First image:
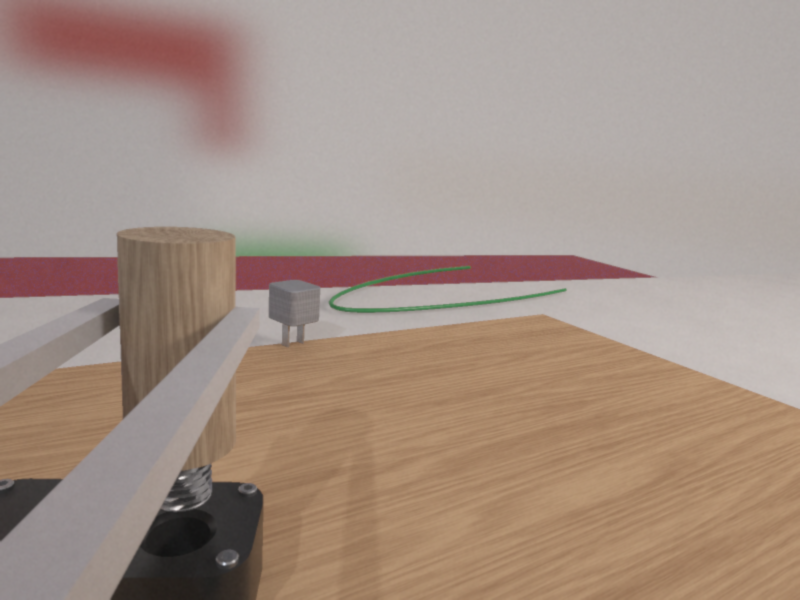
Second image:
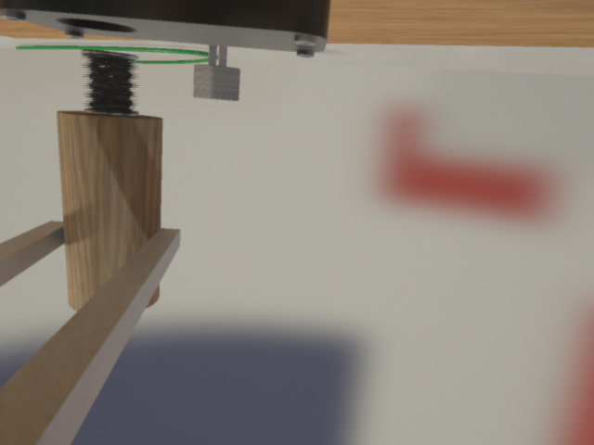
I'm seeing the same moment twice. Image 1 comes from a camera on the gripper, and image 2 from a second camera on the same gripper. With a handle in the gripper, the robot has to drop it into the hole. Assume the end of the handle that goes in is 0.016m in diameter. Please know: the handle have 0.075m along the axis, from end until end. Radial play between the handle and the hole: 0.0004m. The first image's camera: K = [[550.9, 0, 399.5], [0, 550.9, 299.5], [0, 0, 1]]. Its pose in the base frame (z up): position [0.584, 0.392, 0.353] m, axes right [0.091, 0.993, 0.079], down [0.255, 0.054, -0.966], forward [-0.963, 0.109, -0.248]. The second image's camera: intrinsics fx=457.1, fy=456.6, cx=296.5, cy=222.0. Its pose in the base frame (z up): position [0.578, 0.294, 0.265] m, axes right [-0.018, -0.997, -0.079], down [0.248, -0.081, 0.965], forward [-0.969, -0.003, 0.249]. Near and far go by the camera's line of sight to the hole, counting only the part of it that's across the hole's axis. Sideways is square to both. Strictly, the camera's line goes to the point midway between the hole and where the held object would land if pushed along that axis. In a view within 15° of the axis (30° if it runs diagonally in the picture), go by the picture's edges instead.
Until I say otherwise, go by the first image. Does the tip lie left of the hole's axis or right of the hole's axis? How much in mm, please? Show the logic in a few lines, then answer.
Tip at [182, 497], hole at [178, 531]
Gap along the axis ≈ 6.2 mm
Pushed straight in, it lands at [183, 516]
Its miss has a component of 5.2 px right
Scale that way ≈ 3.87 px/mm
Offset = 5.2 / 3.87 = 1.3 mm
So: Right, 1.3 mm
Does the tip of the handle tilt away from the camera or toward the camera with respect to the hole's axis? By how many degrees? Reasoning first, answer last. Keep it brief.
If it were straight, the handle would be seen about 57° from end-on
It's seen about 57° from end-on
Its rear end leans 57 - 57 = 0°
So: 0°
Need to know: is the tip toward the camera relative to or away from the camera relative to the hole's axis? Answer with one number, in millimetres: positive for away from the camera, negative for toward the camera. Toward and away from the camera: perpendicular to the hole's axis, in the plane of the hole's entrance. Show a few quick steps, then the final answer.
The first image: tip at [182, 497], hole at [178, 531]
The second image: tip at [110, 53], hole at [97, 25]
Let g be the gap along the axis, d the offset away from the first image's camera, and s the offset to the right in the first image
s ≈ 1.3 mm
In the first image it looks 8.8 mm out along the axis: 0.81 g + 0.59 d = 8.8
In the second image it looks 6.8 mm out along the axis: 0.99 g + 0.09 d + 0.07 s = 6.8
Solving: g = 6.2 mm, d = 6.4 mm
So: 6.4
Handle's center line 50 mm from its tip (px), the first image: [179, 329]
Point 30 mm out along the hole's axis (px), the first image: [176, 432]
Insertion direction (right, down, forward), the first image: [-0.08, 0.97, 0.25]
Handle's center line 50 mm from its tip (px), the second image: [113, 222]
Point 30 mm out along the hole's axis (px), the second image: [100, 139]
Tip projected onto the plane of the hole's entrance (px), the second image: [110, 29]
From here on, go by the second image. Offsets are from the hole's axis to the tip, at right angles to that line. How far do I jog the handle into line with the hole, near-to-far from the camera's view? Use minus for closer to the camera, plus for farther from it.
-5.8 mm
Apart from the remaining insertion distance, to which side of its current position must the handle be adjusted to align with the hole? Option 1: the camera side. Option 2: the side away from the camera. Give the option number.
1
